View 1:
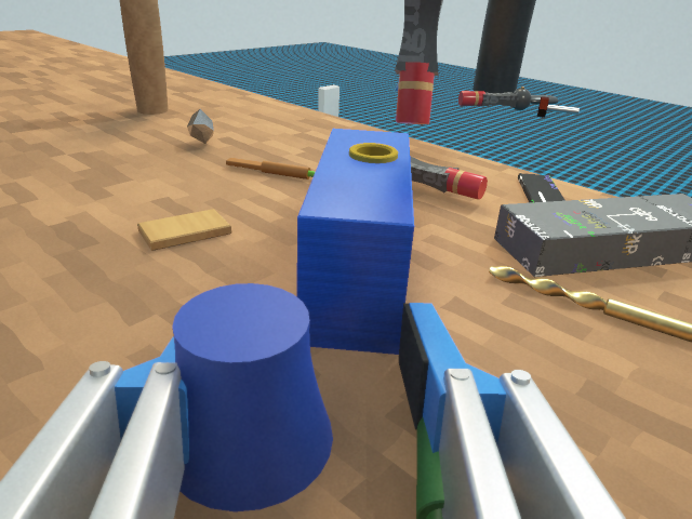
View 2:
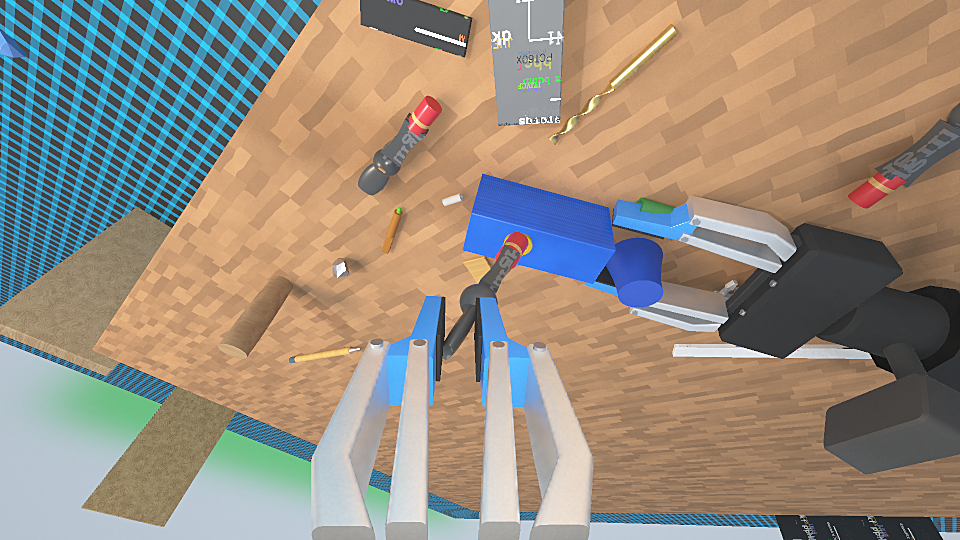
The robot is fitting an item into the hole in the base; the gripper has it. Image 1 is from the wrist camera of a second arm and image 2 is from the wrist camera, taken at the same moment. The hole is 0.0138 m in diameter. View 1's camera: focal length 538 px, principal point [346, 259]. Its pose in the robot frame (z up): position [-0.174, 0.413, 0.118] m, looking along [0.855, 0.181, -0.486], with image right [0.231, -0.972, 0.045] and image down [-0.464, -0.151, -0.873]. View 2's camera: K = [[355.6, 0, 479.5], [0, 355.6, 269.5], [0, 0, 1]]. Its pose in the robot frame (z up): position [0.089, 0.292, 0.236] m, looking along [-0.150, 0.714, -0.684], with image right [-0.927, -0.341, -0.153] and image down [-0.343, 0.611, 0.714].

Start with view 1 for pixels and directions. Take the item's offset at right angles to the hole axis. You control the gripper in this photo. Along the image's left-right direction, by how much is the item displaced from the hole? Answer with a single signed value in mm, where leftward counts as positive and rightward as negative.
-14 mm
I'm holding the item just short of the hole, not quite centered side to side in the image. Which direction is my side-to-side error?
Rightward.
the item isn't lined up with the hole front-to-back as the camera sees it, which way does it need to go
forward, toward the camera
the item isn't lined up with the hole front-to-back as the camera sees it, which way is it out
back, away from the camera
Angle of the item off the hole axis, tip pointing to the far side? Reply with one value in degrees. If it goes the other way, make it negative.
-17
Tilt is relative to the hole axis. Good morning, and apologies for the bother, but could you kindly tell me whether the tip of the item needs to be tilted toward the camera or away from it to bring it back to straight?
Away
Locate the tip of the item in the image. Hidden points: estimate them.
[412, 123]
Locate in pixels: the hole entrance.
[373, 149]
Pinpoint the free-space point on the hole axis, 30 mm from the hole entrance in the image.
[379, 72]
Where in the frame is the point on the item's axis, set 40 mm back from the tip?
[422, 15]
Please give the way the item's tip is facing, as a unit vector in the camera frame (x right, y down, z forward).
[-0.07, 0.98, 0.21]
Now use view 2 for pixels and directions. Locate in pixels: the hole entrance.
[517, 245]
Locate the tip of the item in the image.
[518, 240]
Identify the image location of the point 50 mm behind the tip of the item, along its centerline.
[486, 290]
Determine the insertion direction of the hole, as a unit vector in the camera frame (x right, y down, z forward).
[0.15, -0.71, 0.68]
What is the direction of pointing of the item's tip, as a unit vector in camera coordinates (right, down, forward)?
[0.43, -0.61, 0.67]
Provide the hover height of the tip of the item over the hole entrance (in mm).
11 mm
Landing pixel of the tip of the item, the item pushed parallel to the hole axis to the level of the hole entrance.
[520, 229]
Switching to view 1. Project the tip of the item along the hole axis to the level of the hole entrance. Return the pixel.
[409, 150]
